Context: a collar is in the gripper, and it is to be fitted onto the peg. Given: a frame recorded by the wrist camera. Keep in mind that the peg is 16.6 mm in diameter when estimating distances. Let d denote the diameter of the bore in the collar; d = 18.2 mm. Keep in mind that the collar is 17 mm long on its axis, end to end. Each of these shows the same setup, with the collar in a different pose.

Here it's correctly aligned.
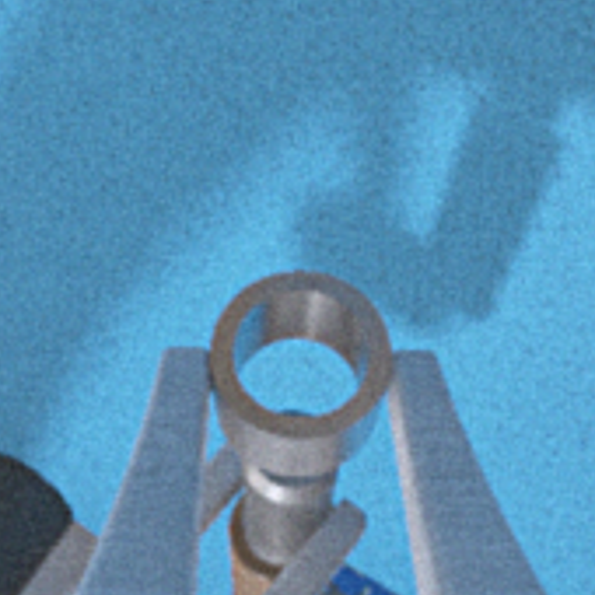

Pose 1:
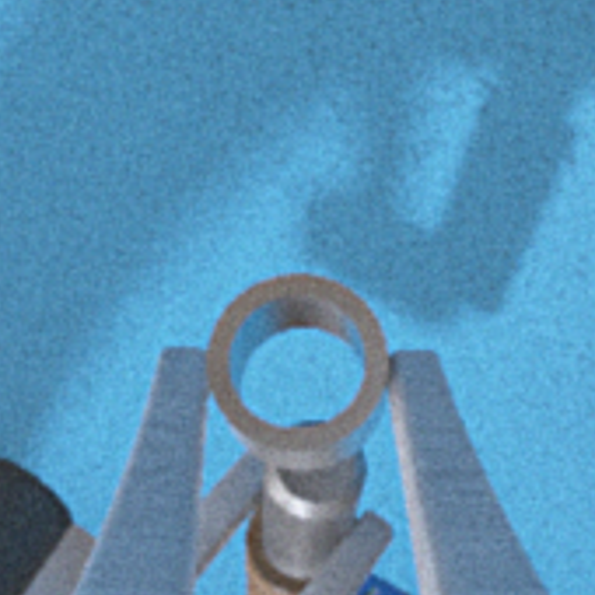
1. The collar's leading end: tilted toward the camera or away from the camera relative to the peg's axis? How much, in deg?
8.4 degrees away
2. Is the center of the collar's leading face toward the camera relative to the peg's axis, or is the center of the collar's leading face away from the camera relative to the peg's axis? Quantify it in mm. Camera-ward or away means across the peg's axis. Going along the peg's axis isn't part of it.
6 mm away
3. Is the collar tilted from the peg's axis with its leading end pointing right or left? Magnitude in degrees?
4.1 degrees right

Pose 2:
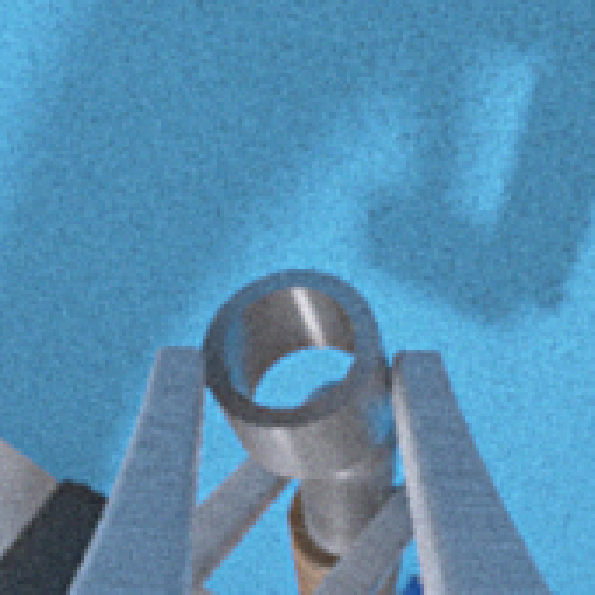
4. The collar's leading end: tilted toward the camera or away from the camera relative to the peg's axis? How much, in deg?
4.9 degrees toward
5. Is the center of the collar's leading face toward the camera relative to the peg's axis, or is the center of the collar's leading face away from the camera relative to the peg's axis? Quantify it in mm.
1 mm toward
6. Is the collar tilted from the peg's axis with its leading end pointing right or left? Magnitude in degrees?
9.6 degrees right

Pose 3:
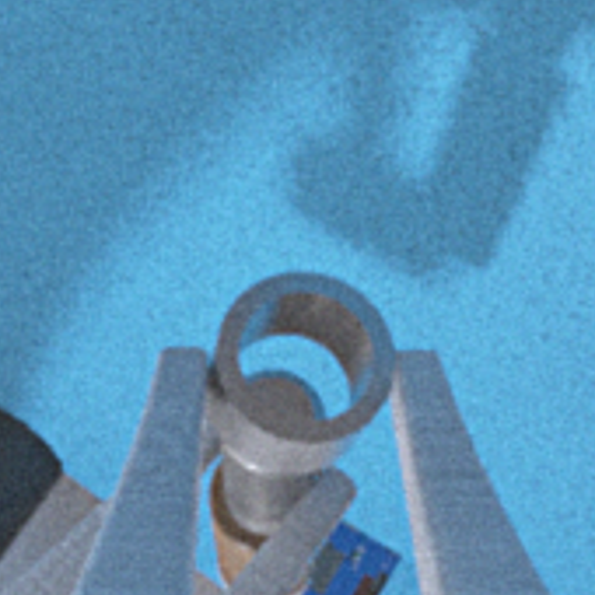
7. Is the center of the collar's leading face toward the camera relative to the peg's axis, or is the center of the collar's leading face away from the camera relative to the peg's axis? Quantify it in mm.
1 mm away
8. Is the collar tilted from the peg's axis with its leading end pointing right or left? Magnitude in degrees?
7.1 degrees left

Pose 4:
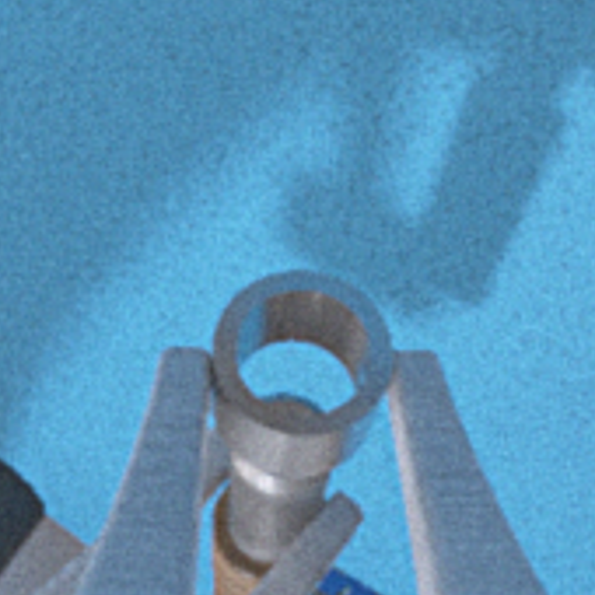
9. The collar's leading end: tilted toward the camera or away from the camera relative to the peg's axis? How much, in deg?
2.2 degrees toward
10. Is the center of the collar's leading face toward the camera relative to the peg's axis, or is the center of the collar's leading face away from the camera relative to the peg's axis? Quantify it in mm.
3 mm away
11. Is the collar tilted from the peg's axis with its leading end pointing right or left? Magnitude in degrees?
0.9 degrees left

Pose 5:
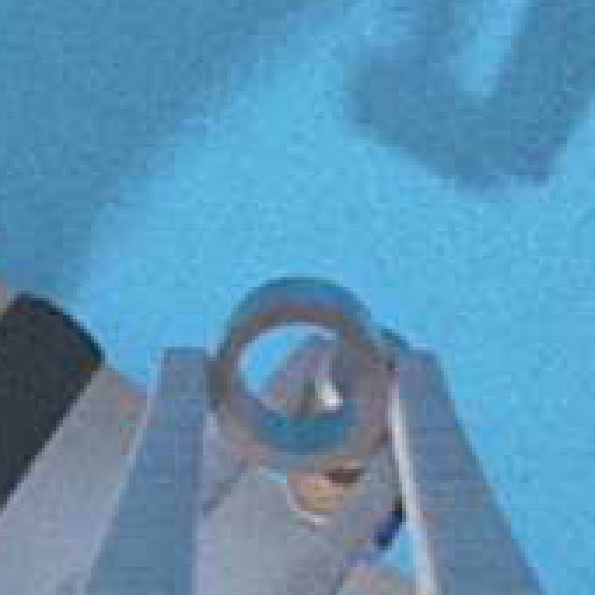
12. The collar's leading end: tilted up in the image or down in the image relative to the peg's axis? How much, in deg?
28.5 degrees up
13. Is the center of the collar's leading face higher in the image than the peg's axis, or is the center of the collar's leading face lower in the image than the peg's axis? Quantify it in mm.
0 mm
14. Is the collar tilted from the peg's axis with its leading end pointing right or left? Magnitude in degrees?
2.0 degrees right

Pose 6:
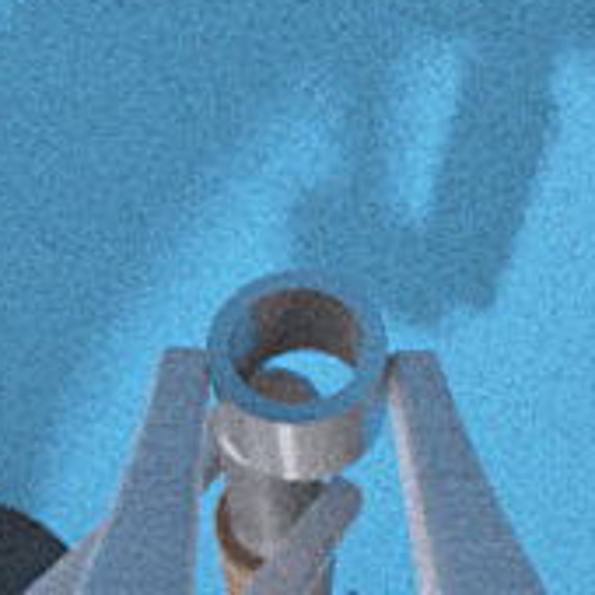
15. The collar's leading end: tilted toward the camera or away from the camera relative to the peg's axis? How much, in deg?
5.6 degrees toward
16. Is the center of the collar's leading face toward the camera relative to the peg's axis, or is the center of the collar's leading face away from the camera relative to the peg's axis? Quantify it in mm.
0 mm
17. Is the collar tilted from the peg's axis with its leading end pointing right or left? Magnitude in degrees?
3.2 degrees right

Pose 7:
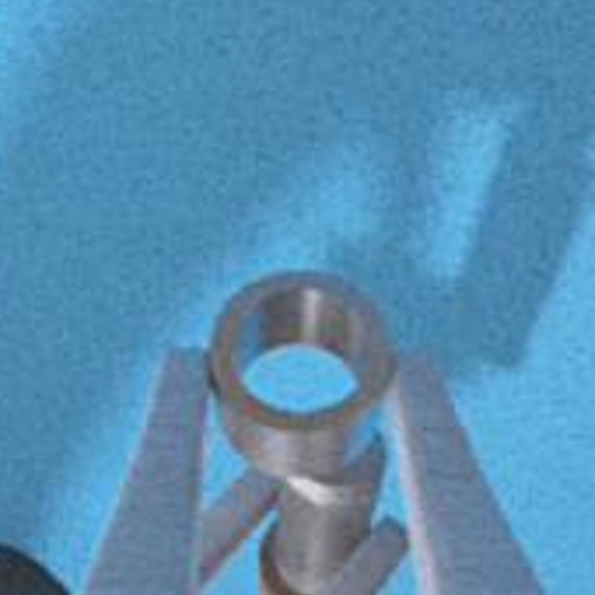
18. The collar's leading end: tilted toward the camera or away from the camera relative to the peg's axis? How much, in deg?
2.1 degrees away
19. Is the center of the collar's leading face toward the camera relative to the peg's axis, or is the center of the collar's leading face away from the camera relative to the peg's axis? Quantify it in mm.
3 mm away
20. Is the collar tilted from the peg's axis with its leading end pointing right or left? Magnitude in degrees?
0.6 degrees right
